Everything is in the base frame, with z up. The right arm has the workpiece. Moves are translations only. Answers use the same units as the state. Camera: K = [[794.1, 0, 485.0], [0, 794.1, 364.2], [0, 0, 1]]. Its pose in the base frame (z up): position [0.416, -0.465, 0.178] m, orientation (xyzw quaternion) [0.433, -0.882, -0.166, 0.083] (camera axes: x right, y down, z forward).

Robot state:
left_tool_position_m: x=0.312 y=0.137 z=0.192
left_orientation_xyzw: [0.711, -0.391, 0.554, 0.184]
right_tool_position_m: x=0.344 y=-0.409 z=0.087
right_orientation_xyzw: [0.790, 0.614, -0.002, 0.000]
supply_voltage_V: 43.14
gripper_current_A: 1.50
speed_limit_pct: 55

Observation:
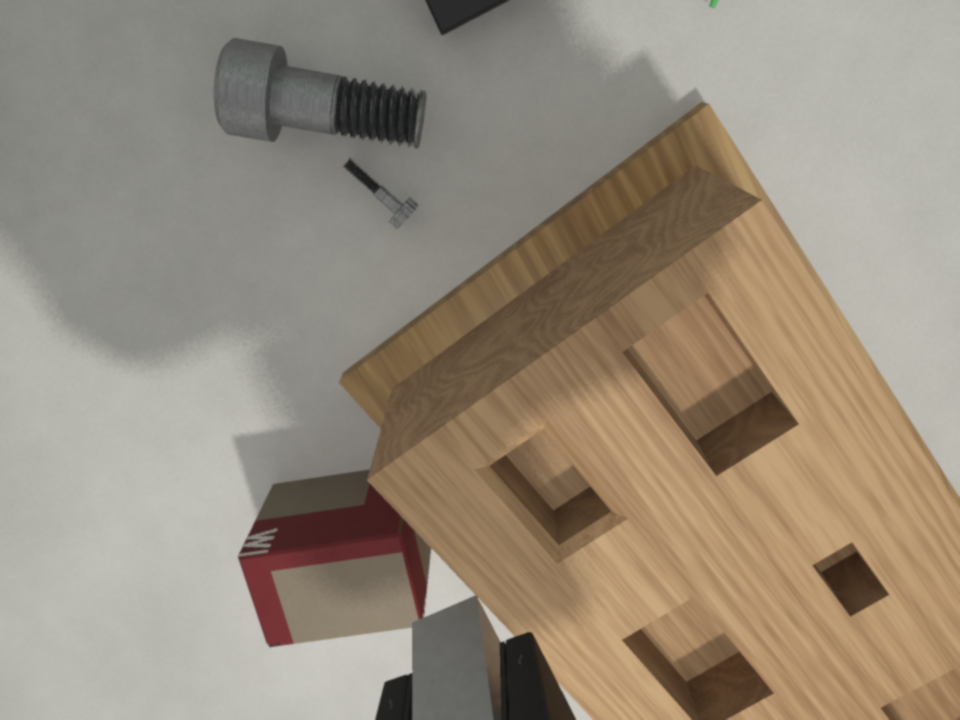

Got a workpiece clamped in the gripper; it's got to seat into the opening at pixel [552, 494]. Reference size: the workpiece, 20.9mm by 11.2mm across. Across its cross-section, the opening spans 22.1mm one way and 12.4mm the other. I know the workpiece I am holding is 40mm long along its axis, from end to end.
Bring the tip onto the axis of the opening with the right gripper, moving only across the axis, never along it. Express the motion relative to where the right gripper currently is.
x=0.003 y=-0.021 z=0.000

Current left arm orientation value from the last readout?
[0.711, -0.391, 0.554, 0.184]
